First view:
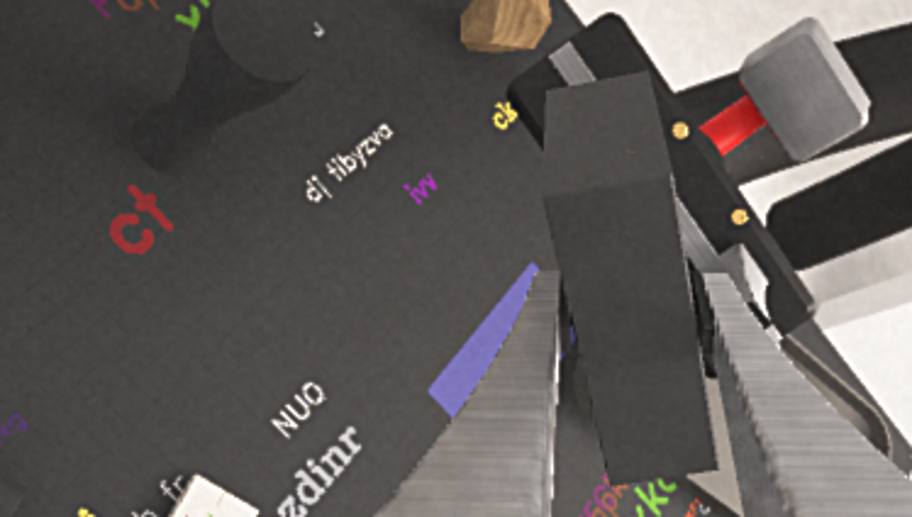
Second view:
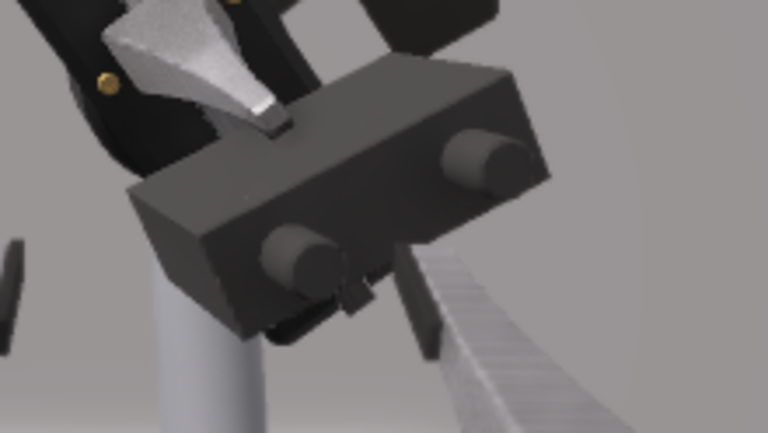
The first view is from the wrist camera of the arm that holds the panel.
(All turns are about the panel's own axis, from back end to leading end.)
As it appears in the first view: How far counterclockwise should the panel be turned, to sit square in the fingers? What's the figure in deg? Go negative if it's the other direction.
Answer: -11

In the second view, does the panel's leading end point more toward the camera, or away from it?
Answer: Toward

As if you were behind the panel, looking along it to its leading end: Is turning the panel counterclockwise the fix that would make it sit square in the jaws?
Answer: No
